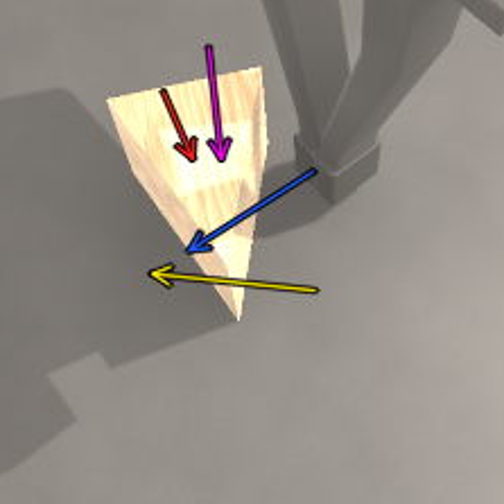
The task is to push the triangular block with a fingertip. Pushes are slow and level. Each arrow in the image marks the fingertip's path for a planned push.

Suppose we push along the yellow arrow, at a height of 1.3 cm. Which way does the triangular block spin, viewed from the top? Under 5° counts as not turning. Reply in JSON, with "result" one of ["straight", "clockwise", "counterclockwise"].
{"result": "clockwise"}
